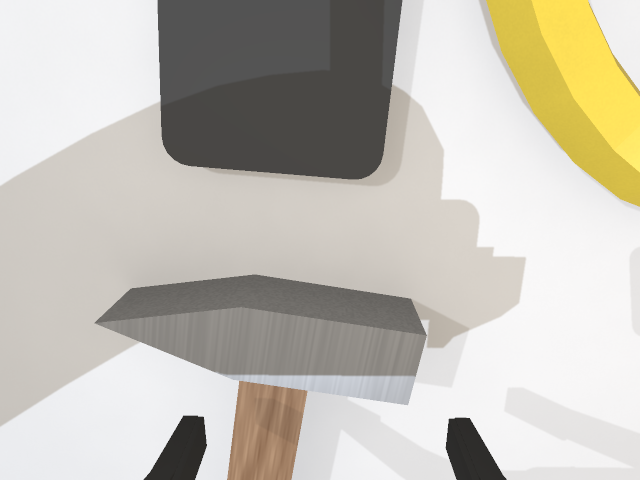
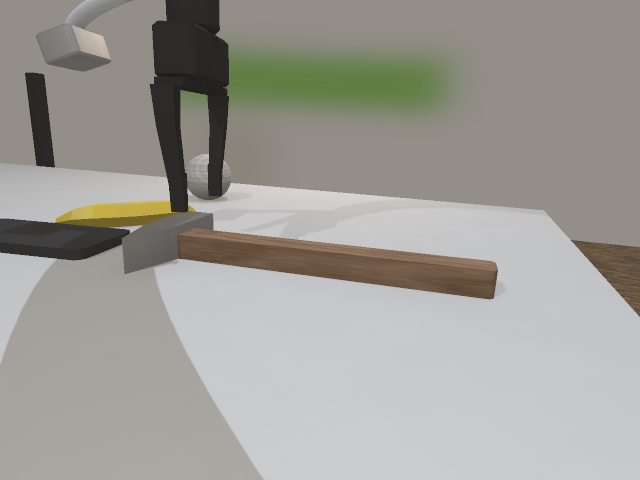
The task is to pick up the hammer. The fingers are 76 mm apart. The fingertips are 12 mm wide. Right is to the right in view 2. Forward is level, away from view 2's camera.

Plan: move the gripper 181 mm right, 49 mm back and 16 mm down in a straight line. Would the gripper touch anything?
No
